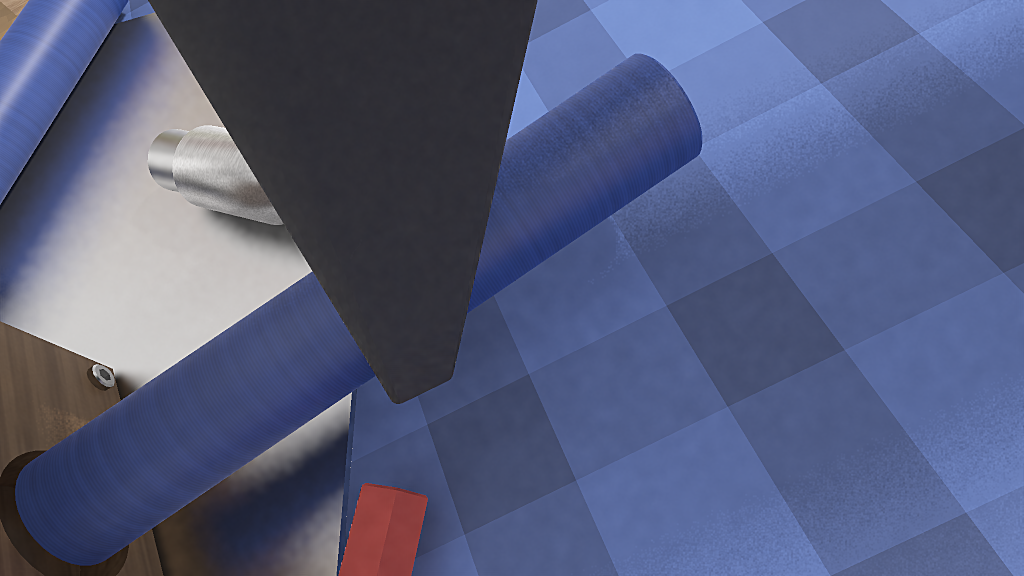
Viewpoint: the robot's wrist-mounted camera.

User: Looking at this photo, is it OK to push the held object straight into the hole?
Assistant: Yes. It's lined up and straight, so slide it straight in.
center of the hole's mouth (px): x=68, y=516
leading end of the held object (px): x=71, y=509
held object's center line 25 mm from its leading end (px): x=191, y=428
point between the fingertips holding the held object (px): x=385, y=320
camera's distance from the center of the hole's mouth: 14.7 cm
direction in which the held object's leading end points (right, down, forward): [-0.83, 0.56, -0.02]
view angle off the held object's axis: 55°
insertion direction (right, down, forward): [-0.83, 0.56, -0.02]
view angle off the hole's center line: 55°
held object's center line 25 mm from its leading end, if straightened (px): x=191, y=428
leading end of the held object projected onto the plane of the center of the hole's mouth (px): x=62, y=515
